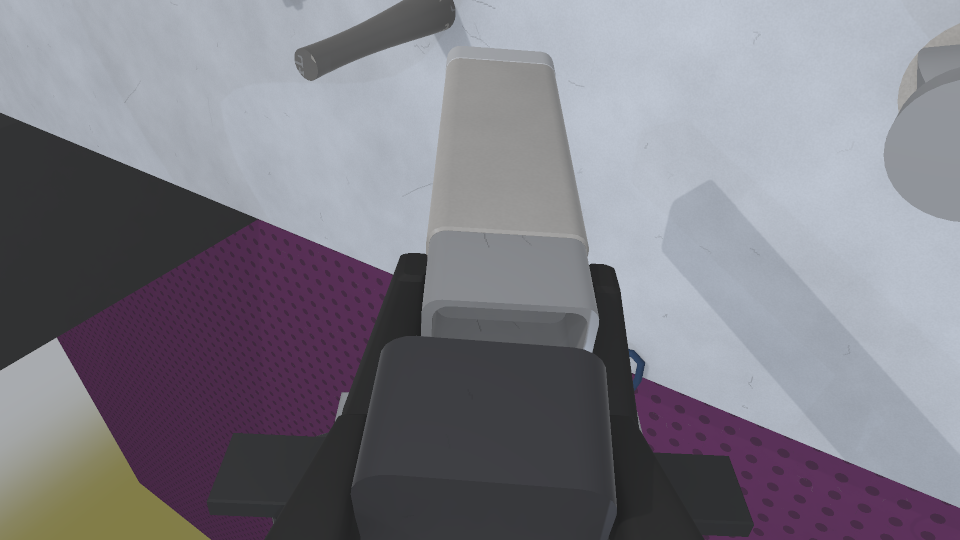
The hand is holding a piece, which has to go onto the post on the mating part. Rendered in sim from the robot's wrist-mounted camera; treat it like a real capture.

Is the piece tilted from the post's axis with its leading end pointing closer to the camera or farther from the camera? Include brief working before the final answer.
Leading end at (490, 394)
20 mm back along its center line: (483, 495)
If it were straight, that would be at (491, 489)
The difference has a component of 7.4 px farther from the camera
At about 3.66 px/mm, that's 7.4 / 3.66 = 2.0 mm
Its tail end leans asin(2.0 / 20) = 6° that way, so its leading end points closer to the camera
Answer: closer
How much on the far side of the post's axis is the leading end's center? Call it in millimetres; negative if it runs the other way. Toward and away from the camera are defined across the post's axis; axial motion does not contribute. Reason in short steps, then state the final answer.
Leading end at (490, 394), post at (506, 351)
Gap along the axis ≈ 10.2 mm
Pushed straight on, it lands at (490, 354)
Its miss has a component of 2.7 px farther from the camera
Scale that way ≈ 3.69 px/mm
Offset = 2.7 / 3.69 = 0.7 mm
Answer: 0.7
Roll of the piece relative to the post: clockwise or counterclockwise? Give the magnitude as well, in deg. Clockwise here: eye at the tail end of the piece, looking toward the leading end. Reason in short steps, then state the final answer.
Across its leading end, its midline runs from (383, 386) to (597, 402)
Matched to the post, that would run from (383, 384) to (597, 404)
So it's rolled about 2° counterclockwise
Answer: counterclockwise, 2°
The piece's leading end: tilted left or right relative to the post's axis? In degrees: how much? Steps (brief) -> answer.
Leading end at (490, 394)
20 mm back along its center line: (483, 495)
If it were straight, that would be at (491, 489)
The difference has a component of 7.8 px left
At about 6.22 px/mm, that's 7.8 / 6.22 = 1.3 mm
Its tail end leans asin(1.3 / 20) = 4° that way, so its leading end points right
Answer: right, 4°
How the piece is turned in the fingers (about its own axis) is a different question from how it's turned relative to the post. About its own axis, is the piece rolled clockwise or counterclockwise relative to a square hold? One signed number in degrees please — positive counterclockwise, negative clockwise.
-2
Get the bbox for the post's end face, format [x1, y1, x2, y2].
[419, 298, 602, 398]
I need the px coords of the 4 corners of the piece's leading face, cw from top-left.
(378, 331), (612, 348), (585, 447), (388, 432)
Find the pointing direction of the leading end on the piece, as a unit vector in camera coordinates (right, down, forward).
[0.06, -0.70, 0.71]
